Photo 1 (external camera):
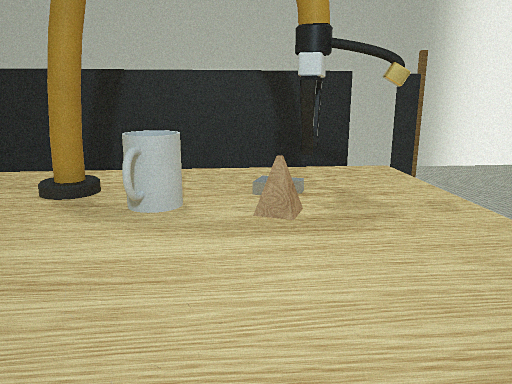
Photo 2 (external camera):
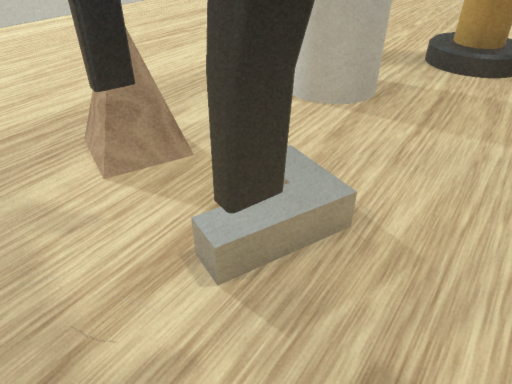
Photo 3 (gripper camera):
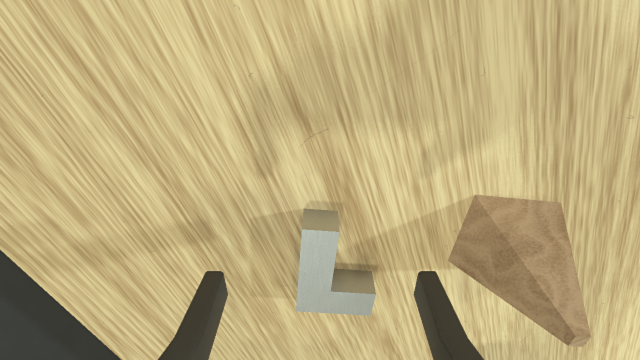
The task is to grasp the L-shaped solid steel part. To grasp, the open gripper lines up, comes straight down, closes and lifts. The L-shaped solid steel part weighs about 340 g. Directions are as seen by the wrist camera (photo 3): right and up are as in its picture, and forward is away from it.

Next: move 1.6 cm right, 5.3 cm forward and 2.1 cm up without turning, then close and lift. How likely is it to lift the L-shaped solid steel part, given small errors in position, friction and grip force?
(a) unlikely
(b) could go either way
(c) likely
b
